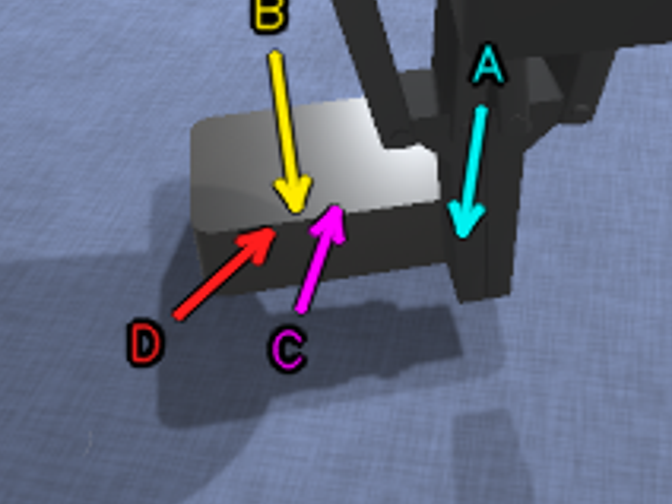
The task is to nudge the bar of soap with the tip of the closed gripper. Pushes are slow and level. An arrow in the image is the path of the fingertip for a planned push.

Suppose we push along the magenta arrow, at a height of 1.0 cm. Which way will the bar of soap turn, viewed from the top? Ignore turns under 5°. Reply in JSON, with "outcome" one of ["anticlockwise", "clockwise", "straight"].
{"outcome": "straight"}
